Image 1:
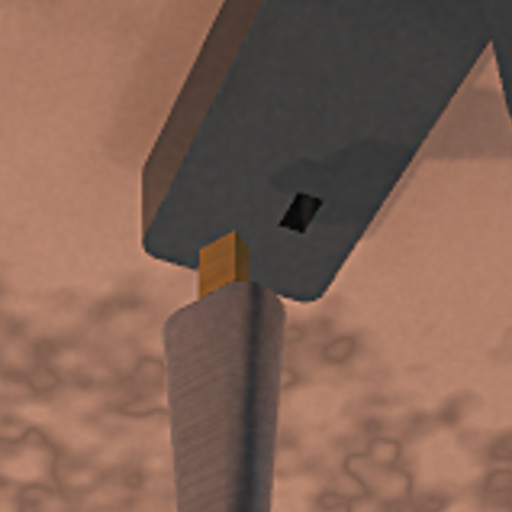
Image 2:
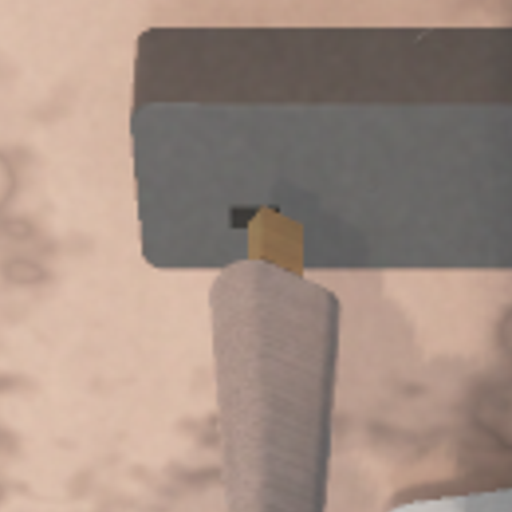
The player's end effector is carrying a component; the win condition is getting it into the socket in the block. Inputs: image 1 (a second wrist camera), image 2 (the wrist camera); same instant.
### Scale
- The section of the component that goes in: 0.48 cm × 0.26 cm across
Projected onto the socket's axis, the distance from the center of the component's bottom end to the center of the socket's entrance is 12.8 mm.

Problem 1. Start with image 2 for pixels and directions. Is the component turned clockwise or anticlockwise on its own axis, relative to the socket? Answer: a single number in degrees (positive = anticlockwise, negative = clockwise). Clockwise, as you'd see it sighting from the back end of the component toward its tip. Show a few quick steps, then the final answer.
Across its tip, its midline runs from (255, 213) to (295, 232)
Matched to the socket, that would run from (252, 222) to (299, 222)
So it's rolled about 31° clockwise
So: -31
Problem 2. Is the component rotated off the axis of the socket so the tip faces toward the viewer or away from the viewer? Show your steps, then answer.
If it were straight, the component would be seen about 43° from end-on
It's seen about 41° from end-on
Its back end leans 43 - 41 = 2° toward the viewer, so its tip points away from the viewer
So: Away
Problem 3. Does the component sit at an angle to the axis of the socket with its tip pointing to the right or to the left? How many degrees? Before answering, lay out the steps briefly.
Tip at (275, 222)
30 mm back along its center line: (275, 445)
If it were straight, that would be at (274, 454)
The difference has a component of 0.9 px to the right
At about 11.0 px/mm, that's 0.9 / 11.0 = 0.1 mm
Its back end leans asin(0.1 / 30) = 0° that way
So: 0°
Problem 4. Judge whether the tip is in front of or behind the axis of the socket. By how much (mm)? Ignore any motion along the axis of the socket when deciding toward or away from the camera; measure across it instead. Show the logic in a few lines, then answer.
Image 2: tip at (275, 222), socket at (255, 217)
Image 1: tip at (224, 247), socket at (301, 212)
Let g be the gap along the axis, d the offset away from image 2's camera, and s the offset to the right in image 2
s ≈ 2.2 mm
In image 2 it looks 0.5 mm out along the axis: 0.68 g + 0.73 d - 0.01 s = 0.5
In image 1 it looks -8.5 mm across the axis (right is positive): 0.86 d + 0.51 s = -8.5
Solving: g = 12.8 mm, d = -11.2 mm
So: 11.2 mm in front
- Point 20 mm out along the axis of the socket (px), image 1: (312, 338)
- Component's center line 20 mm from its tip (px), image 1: (224, 383)
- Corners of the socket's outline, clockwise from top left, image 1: (298, 191), (324, 200), (303, 233), (278, 225)
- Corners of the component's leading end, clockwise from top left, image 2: (262, 204), (302, 223), (288, 240), (248, 222)
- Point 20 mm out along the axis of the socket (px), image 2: (253, 351)
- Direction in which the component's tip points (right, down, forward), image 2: [0.00, -0.81, 0.59]
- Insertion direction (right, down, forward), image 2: [0.00, -0.83, 0.56]
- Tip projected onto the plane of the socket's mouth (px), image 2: (276, 137)
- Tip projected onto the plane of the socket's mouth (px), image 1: (220, 168)
